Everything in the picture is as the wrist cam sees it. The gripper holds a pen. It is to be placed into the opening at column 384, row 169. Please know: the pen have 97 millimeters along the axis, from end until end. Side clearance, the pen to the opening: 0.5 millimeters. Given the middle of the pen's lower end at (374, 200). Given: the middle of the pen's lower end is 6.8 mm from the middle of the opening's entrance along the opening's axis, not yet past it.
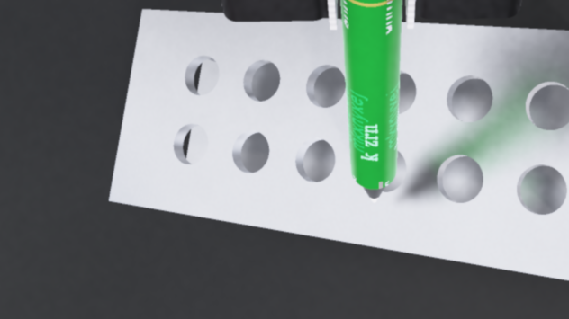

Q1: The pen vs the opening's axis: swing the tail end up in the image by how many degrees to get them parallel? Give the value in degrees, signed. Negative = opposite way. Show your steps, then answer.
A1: Leading end at (374, 200)
50 mm back along its center line: (372, 45)
If it were straight, that would be at (245, 191)
The difference has a component of 161.5 px up in the image
At about 6.76 px/mm, that's 161.5 / 6.76 = 23.9 mm
Its tail end leans asin(23.9 / 50) = 29° that way, so its leading end points down in the image
Answer: -29
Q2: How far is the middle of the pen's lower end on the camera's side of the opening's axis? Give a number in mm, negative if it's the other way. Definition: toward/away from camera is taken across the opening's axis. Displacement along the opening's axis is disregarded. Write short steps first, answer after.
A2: Leading end at (374, 200), opening at (384, 169)
Gap along the axis ≈ 6.8 mm
Pushed straight in, it lands at (386, 201)
Its miss has a component of 5.1 px closer to the camera
Scale that way ≈ 4.46 px/mm
Offset = 5.1 / 4.46 = 1.1 mm
Answer: 1.1
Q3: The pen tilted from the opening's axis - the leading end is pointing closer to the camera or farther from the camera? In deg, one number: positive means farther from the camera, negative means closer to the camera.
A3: 18
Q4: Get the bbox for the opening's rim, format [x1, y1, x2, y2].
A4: [363, 146, 406, 192]
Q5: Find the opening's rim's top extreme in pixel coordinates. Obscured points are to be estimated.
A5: (387, 146)
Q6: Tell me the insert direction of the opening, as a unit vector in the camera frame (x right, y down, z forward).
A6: [0.38, 0.17, 0.91]
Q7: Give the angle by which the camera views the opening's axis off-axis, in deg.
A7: 21°
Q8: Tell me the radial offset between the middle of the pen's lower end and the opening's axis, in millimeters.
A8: 6.7 mm
